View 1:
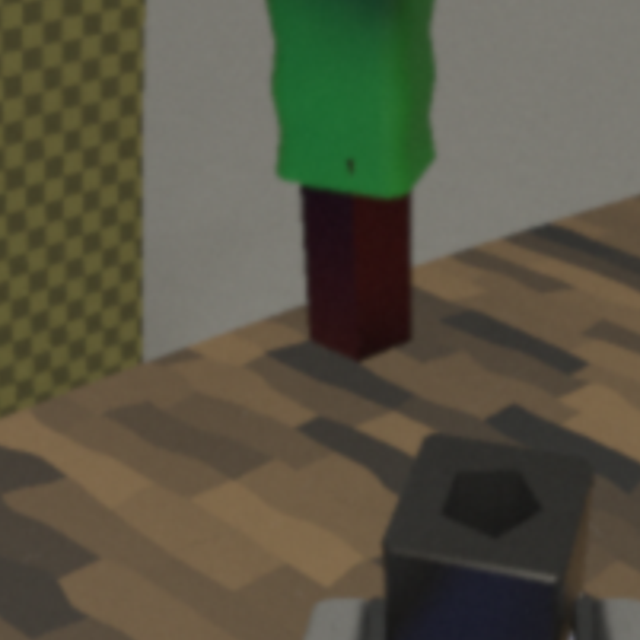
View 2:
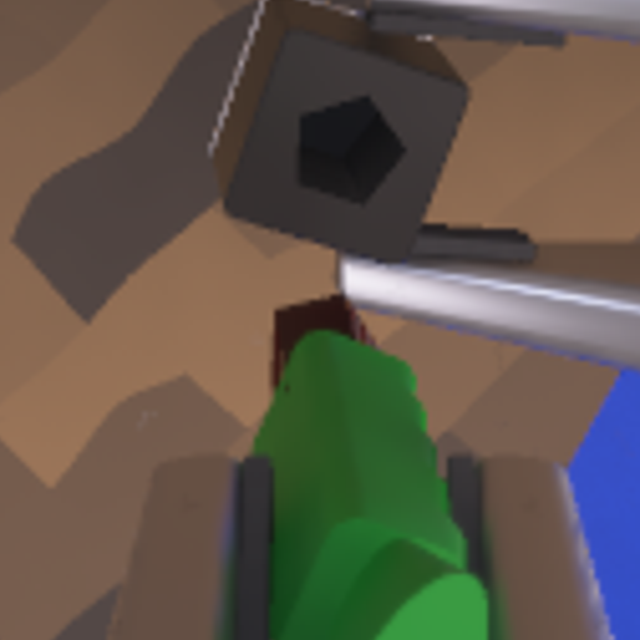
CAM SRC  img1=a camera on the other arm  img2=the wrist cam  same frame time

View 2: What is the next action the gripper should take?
Swing the gripped component's back end 2° right, pivoting on its tip. Roll it 4° counterclockwise, as seen from its back end. Shift the gripped component 0.008 m right and 0.010 m towards the camera. Then slide it straight in.
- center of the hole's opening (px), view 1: (490, 500)
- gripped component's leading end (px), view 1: (361, 332)
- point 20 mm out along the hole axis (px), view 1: (494, 349)
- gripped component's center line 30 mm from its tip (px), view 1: (353, 46)
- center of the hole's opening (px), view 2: (347, 150)
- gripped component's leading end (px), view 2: (320, 344)
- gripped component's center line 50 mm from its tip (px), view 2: (363, 577)
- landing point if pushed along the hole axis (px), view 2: (299, 277)
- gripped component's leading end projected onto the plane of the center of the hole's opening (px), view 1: (370, 479)
